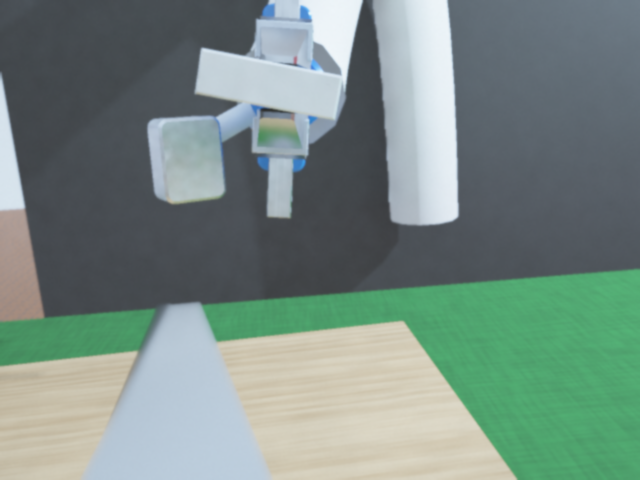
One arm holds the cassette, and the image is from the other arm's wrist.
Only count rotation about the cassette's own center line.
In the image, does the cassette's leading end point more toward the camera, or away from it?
toward
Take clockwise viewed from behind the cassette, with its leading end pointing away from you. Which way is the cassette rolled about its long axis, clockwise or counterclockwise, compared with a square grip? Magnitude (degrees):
counterclockwise, 7.4°
